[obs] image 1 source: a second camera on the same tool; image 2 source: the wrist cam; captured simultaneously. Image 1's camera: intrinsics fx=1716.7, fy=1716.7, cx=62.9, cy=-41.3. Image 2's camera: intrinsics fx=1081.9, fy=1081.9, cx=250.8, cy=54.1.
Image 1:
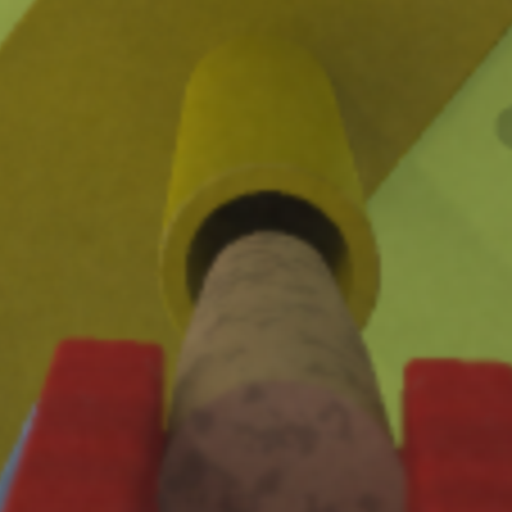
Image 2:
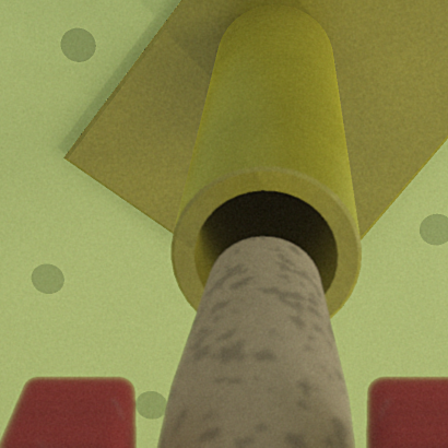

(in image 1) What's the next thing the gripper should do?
It's lined up and straight, so push it straight in.
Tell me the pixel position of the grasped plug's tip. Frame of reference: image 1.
[270, 295]
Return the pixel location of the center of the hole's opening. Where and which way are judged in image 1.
[268, 272]
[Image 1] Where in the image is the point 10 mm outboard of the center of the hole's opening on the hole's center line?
[270, 306]
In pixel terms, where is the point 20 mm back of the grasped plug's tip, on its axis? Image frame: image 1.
[274, 376]
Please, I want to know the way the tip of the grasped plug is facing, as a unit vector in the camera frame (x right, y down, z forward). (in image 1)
[0.10, -0.11, 0.99]
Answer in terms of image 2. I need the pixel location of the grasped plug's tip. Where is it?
[264, 288]
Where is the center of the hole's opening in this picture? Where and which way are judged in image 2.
[266, 257]
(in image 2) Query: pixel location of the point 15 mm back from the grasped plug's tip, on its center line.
[260, 370]
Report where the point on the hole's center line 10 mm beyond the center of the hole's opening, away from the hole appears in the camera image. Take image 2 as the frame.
[263, 302]
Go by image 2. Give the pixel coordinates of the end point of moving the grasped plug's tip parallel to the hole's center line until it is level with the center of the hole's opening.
[266, 257]
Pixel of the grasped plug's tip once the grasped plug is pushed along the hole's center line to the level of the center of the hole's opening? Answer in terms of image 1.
[268, 272]
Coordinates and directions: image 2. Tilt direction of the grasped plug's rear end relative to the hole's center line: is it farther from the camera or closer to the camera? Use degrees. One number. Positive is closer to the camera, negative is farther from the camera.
0
